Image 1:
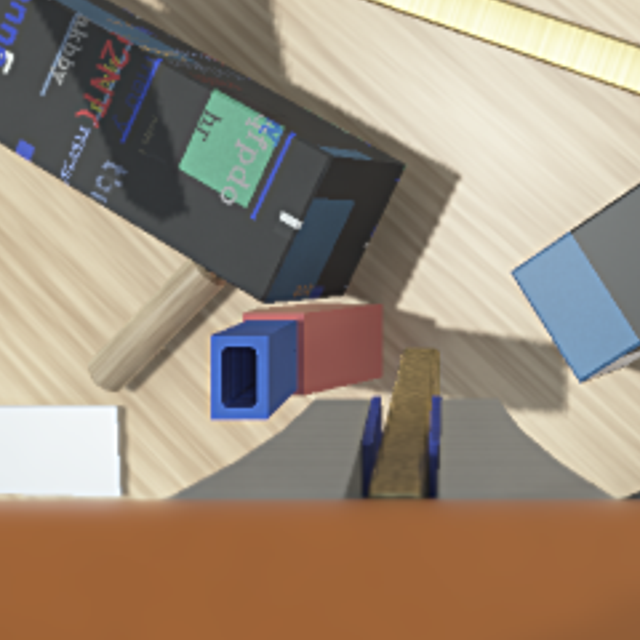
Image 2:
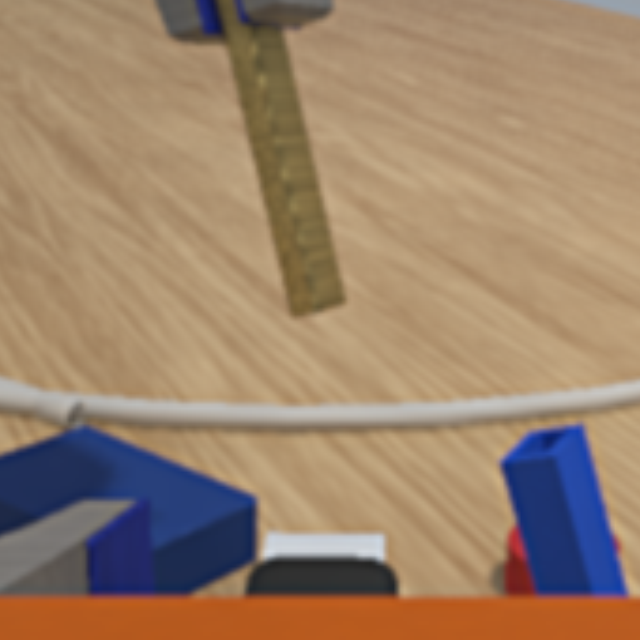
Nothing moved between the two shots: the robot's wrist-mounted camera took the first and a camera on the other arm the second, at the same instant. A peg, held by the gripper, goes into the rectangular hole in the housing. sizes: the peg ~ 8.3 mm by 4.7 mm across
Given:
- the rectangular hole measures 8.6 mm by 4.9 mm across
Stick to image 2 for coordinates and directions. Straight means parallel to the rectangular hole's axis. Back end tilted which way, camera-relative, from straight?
Away from the camera.
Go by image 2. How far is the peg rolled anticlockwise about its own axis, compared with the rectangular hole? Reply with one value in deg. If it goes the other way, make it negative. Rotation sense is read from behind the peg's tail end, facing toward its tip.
0
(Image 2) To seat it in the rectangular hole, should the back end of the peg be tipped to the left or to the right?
left
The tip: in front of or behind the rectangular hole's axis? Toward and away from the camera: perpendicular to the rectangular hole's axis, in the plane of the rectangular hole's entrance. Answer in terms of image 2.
behind
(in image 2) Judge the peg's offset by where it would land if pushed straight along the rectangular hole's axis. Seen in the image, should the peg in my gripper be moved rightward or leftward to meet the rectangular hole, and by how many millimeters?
Rightward, 23.7 mm
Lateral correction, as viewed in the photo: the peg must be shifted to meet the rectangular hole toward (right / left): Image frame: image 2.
Right
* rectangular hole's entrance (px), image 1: (239, 377)
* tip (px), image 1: (421, 380)
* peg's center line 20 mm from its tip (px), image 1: (415, 419)
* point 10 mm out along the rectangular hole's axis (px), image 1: (227, 384)
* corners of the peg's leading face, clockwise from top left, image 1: (402, 347), (440, 347), (440, 414), (402, 413)
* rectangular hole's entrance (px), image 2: (542, 442)
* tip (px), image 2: (319, 310)
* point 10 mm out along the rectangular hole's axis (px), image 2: (522, 372)
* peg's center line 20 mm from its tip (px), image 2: (285, 165)
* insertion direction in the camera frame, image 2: [0.25, 0.94, 0.24]
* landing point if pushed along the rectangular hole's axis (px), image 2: (369, 471)
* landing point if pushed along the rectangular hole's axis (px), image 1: (425, 363)
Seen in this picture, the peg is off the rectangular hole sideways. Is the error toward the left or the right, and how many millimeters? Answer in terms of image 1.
Toward the right, 26.0 mm
